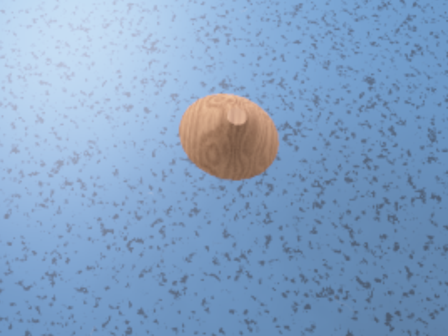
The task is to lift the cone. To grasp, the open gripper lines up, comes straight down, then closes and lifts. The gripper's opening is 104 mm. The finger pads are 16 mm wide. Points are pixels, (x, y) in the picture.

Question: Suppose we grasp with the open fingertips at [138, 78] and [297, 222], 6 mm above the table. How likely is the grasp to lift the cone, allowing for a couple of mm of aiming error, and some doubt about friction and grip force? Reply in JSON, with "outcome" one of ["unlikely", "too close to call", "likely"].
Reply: {"outcome": "unlikely"}
